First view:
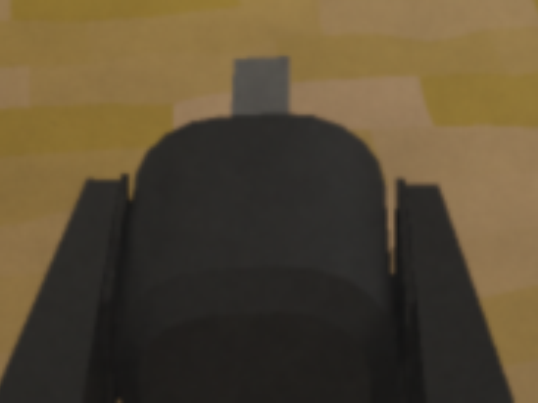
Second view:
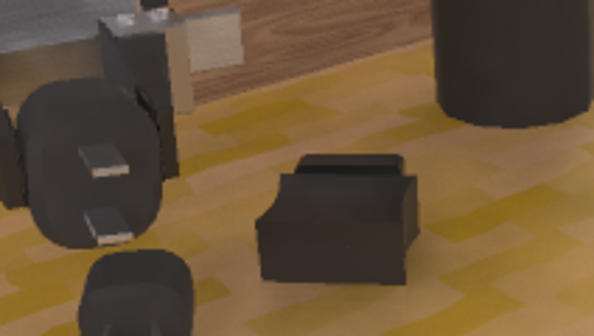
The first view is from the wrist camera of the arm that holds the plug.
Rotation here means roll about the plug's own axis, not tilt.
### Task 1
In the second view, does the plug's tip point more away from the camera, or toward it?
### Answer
toward

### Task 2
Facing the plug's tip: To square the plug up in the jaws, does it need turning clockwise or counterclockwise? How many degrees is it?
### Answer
4.2° counterclockwise

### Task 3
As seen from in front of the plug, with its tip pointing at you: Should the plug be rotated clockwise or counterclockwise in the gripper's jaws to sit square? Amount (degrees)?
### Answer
4.2° counterclockwise
